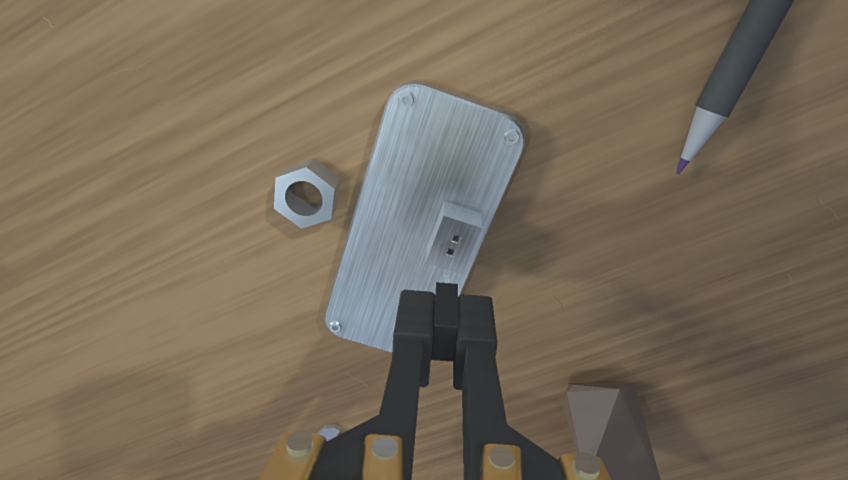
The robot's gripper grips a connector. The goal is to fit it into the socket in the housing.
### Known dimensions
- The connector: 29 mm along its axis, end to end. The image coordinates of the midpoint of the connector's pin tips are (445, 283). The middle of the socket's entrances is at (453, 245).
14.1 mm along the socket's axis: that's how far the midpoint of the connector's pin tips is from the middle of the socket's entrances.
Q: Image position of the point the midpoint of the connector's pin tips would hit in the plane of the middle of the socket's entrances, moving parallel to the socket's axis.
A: (446, 260)

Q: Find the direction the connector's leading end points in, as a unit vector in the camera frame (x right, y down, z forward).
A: [0.04, -0.45, 0.89]

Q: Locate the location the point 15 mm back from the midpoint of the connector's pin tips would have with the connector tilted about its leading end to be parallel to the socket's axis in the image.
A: (445, 312)

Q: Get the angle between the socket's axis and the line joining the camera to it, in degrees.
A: 27

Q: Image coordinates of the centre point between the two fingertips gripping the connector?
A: (444, 317)

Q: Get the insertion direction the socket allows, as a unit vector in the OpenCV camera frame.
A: [0.04, -0.45, 0.89]

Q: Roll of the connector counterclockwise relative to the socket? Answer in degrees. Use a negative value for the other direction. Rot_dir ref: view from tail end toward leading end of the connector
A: 15

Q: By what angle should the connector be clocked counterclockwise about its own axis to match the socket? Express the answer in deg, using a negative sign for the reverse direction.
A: -15

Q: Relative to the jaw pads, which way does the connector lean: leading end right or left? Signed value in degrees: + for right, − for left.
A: 0

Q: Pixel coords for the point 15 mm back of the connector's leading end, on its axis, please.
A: (445, 312)

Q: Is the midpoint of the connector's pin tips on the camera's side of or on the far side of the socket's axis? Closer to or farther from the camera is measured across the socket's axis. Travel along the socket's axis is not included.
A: far side

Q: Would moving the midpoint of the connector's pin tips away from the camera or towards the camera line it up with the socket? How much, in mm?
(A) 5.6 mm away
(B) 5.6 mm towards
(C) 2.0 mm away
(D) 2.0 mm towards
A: B
